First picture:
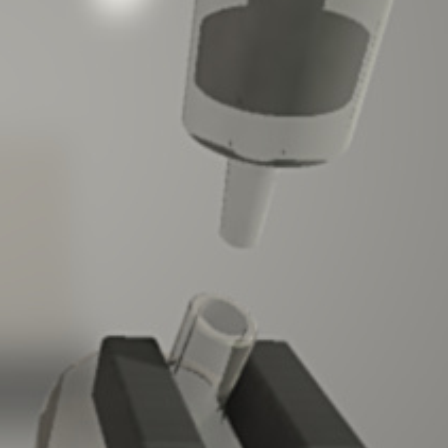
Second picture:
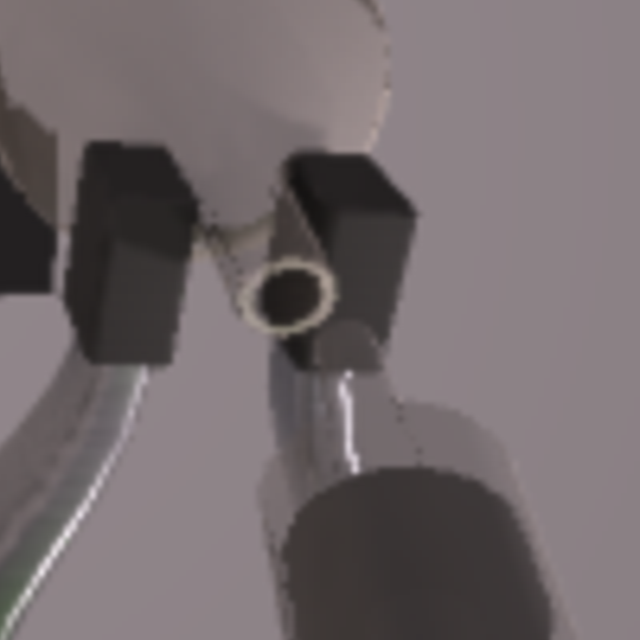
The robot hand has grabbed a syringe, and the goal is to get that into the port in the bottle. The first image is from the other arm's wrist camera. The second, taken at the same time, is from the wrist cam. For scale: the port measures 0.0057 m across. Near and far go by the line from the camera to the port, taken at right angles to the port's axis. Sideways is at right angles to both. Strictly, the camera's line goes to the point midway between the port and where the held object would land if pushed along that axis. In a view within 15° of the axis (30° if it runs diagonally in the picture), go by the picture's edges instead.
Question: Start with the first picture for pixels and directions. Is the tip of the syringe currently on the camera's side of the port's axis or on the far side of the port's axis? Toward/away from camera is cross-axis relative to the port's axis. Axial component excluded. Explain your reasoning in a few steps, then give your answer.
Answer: The first picture: tip at (238,236), port at (223,316)
The second picture: tip at (345,343), port at (287,297)
Let g be the gap along the axis, d the offset away from the first picture's camera, and s the offset to the right in the first picture
s ≈ -1.8 mm
In the first picture it looks 9.7 mm out along the axis: 0.73 g + 0.69 d + 0.01 s = 9.7
In the second picture it looks 2.3 mm across the axis (right is positive): 0.94 d + 0.34 s = 2.3
Solving: g = 10.4 mm, d = 3.1 mm
Answer: Far side
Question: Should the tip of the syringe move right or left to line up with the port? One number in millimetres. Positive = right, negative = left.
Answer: 1.8
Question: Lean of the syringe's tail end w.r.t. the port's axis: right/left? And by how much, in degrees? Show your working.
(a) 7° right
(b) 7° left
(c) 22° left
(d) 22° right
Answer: Tip at (238,236)
20 mm back along its center line: (266,94)
If it were straight, that would be at (296,93)
The difference has a component of 26.6 px left
At about 10.96 px/mm, that's 26.6 / 10.96 = 2.4 mm
Its tail end leans asin(2.4 / 20) = 7° that way, so its tip points right
Answer: b
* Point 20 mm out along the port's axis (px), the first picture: (275,192)
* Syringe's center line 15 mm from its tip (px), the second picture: (383,482)
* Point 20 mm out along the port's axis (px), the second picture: (370,469)
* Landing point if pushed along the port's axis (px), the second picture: (303,261)
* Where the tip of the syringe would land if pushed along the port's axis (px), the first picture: (215,294)
